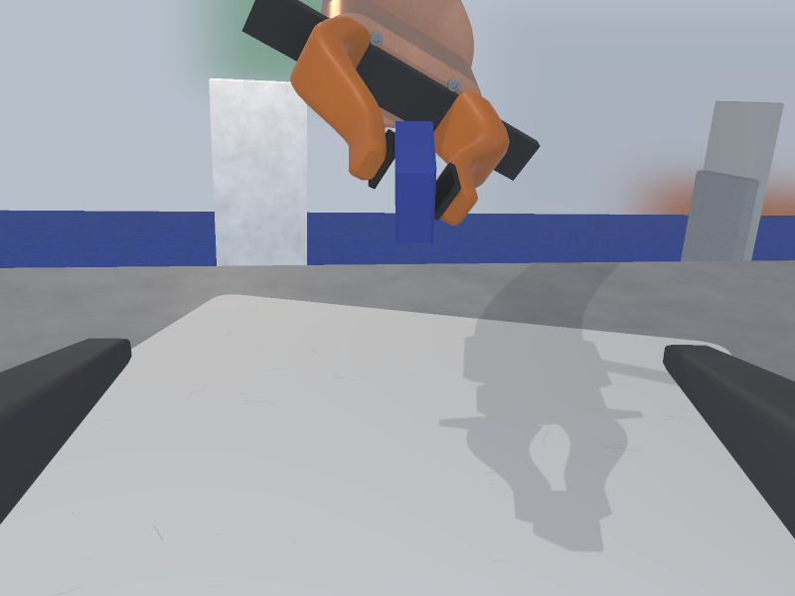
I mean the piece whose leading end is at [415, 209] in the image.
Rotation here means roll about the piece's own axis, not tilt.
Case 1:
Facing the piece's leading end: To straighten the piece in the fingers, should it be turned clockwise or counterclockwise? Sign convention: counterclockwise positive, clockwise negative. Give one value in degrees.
-31

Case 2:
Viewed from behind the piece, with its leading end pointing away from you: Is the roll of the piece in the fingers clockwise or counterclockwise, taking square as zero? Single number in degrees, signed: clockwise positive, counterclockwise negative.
31

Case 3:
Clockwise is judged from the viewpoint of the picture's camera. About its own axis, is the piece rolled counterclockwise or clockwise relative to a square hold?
Counterclockwise
